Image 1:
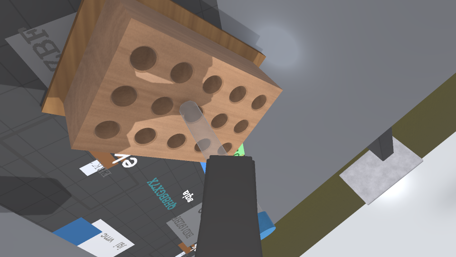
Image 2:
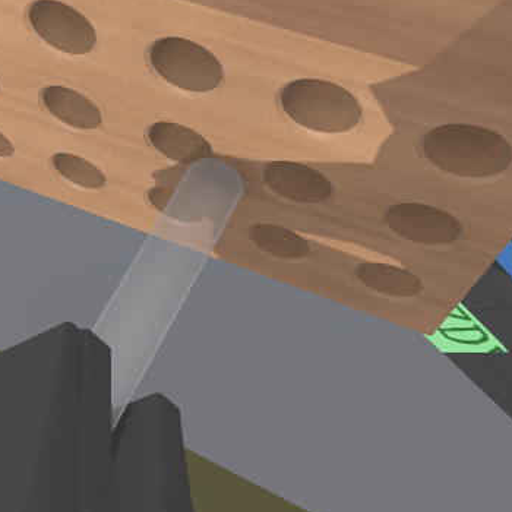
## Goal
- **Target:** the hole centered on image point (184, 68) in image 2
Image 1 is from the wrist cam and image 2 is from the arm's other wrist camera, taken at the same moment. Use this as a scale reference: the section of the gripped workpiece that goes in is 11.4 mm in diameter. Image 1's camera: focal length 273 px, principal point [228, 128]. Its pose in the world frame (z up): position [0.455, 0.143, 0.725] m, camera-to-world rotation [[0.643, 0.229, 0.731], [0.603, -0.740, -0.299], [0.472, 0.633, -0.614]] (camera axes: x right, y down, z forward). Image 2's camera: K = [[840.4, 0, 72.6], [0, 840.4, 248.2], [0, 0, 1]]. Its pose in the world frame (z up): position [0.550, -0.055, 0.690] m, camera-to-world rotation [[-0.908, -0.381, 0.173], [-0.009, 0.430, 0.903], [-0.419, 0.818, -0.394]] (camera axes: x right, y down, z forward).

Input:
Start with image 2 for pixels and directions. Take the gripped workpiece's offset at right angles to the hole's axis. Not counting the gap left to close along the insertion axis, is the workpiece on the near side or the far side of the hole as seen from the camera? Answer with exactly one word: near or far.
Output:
far
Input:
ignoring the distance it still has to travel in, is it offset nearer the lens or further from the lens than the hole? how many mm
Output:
further from the lens, 25.7 mm
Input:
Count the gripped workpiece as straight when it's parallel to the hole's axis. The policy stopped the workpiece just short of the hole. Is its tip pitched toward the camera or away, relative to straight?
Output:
Its tip is pitched away from the camera.
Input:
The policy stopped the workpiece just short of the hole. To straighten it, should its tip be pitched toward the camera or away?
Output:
Its tip should be pitched toward the camera.
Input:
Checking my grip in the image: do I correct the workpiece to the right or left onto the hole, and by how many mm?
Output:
Left, 13.8 mm
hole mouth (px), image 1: [177, 141]
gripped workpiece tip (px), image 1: [187, 107]
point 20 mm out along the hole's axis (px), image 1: [188, 162]
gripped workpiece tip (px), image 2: [217, 177]
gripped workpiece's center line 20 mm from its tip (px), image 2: [173, 253]
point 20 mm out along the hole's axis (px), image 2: [138, 160]
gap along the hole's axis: 0.7 mm
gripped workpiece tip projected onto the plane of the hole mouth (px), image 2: [219, 174]
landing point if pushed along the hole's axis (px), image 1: [187, 106]
